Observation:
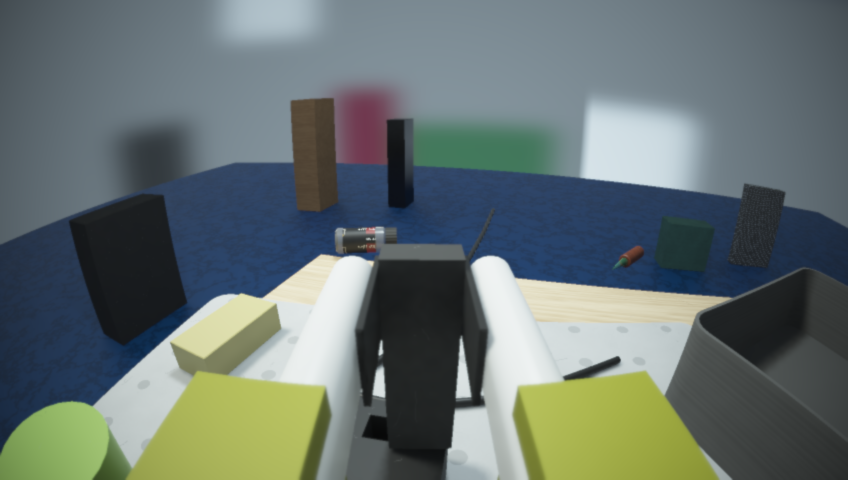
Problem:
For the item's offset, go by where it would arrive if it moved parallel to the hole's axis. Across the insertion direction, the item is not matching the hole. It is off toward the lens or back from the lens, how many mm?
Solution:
Toward the lens, 5.9 mm.
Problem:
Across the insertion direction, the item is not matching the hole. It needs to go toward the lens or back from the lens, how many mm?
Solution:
Back from the lens, 5.9 mm.
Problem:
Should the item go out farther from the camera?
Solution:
Yes
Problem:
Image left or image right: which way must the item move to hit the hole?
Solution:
Image left
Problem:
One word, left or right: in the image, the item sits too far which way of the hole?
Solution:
right
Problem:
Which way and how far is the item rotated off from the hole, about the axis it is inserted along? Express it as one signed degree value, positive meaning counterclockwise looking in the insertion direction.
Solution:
+10°
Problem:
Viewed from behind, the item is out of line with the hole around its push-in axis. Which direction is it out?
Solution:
Counterclockwise
